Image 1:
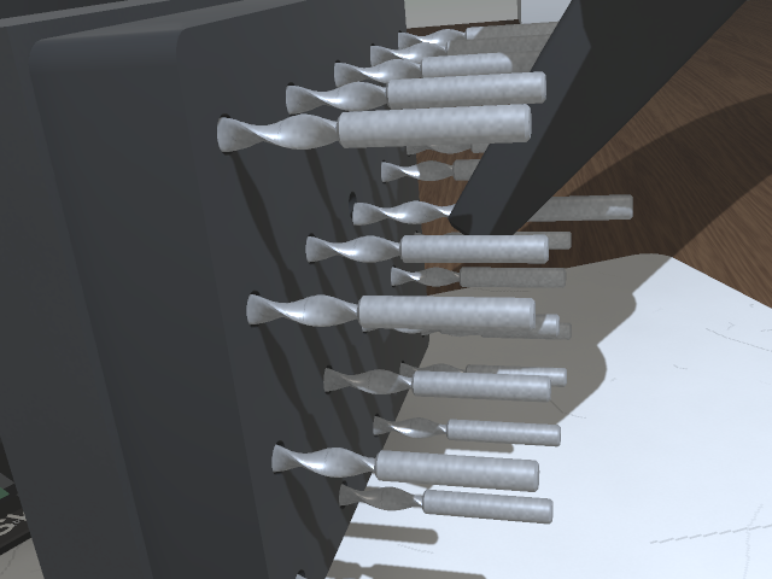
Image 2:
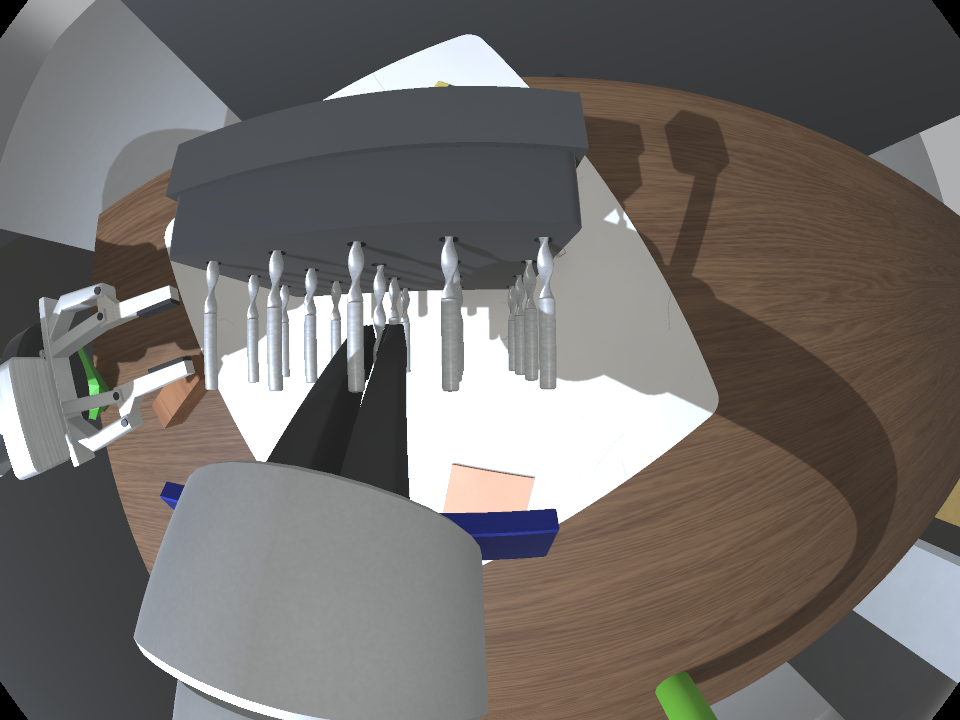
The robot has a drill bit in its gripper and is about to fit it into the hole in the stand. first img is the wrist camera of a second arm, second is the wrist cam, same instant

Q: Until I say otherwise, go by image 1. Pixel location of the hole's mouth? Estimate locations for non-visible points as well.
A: [352, 205]

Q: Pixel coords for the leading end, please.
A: [354, 214]

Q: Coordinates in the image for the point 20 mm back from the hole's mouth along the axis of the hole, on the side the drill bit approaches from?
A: [438, 204]

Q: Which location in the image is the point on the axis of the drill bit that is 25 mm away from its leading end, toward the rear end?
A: [461, 211]

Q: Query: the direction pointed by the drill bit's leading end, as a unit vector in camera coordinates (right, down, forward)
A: [-0.96, 0.00, 0.26]

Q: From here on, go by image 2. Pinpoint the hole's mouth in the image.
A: [379, 264]

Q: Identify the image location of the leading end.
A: [380, 266]

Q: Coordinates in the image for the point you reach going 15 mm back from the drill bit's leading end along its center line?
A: [379, 303]

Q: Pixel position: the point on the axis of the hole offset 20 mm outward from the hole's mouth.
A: [378, 315]

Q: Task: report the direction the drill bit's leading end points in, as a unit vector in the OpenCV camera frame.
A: [-0.02, -1.00, -0.02]

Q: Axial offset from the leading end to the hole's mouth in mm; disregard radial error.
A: 0 mm

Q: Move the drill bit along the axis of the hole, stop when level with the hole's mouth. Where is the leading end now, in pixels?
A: [380, 266]

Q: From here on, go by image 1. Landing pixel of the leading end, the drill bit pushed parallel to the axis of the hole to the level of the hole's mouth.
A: [353, 214]

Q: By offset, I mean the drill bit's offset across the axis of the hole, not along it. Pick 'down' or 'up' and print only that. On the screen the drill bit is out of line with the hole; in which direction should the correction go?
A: up

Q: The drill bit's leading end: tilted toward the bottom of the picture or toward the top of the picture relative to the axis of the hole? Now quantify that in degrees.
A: 1° down

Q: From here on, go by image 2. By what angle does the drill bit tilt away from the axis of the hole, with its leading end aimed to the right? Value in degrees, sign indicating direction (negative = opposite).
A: 0
